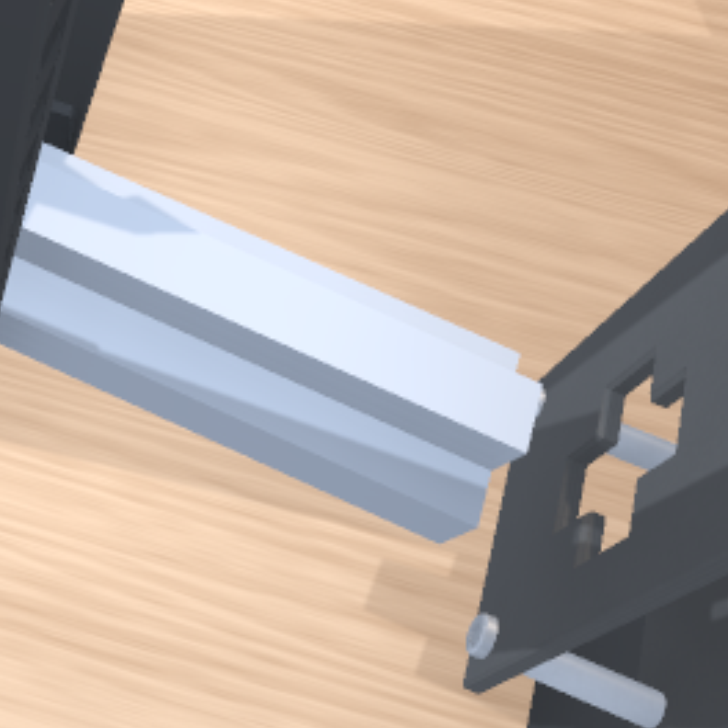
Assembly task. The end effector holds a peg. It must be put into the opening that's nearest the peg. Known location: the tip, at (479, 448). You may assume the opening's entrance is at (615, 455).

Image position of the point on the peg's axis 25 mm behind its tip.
(286, 361)
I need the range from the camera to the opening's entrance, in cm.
16.0 cm
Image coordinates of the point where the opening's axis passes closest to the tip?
(497, 407)
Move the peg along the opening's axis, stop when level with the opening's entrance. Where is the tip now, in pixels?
(597, 496)
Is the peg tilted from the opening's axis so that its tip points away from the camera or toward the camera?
away
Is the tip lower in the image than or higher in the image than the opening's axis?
lower
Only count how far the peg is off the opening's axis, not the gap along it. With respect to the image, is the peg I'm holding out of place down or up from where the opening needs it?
down
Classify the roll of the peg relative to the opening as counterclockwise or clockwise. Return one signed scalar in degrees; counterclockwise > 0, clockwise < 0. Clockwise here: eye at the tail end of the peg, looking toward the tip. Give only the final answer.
-5
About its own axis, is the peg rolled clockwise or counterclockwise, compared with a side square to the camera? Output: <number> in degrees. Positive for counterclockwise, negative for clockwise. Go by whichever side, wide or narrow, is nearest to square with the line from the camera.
28
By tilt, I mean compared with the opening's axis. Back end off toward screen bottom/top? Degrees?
Toward screen top, 2°
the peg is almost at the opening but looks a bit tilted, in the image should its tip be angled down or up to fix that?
its tip should be angled up.
